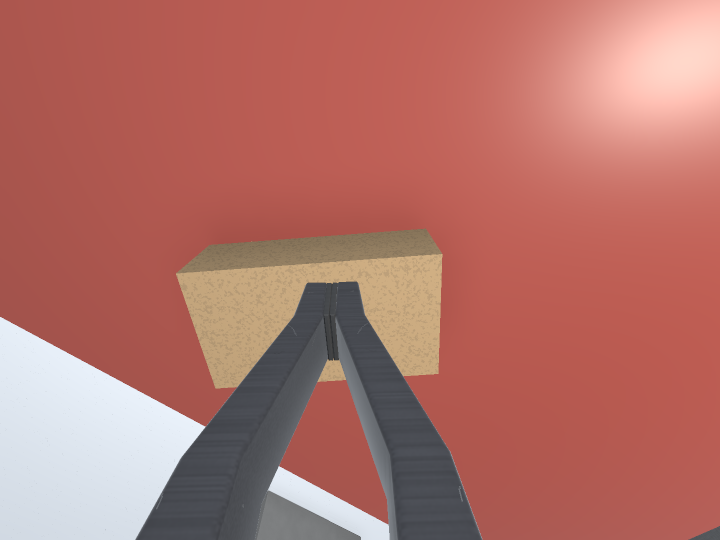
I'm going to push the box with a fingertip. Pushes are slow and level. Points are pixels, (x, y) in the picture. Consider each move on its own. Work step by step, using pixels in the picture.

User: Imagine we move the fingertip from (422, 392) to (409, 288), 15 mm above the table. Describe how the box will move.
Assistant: Center of mass: (321, 308)
Looking along the push, its line passes 53 mm right of the center of mass.
Pushing on the right turns it counterclockwise.
Answer: It slides, and turns counterclockwise by about 30° (seen from above).

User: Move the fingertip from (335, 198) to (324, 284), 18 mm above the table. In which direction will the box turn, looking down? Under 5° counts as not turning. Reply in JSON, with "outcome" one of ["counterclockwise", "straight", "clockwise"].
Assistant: Center of mass: (321, 308)
The line of the push goes through the center of mass.
That leaves almost no lever to turn it.
Answer: {"outcome": "straight"}

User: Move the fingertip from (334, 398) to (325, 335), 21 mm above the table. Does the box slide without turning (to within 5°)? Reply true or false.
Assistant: Center of mass: (321, 308)
The line of the push goes through the center of mass.
That leaves almost no lever to turn it.
Answer: true

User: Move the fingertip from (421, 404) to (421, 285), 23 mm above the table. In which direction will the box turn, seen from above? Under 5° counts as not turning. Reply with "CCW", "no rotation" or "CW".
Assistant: Center of mass: (321, 308)
Looking along the push, its line passes 58 mm right of the center of mass.
Pushing on the right turns it counterclockwise.
Answer: CCW

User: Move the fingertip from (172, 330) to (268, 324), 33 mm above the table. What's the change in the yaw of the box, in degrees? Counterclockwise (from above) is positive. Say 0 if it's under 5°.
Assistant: Center of mass: (321, 308)
The line of the push goes through the center of mass.
That leaves almost no lever to turn it.
Answer: 0
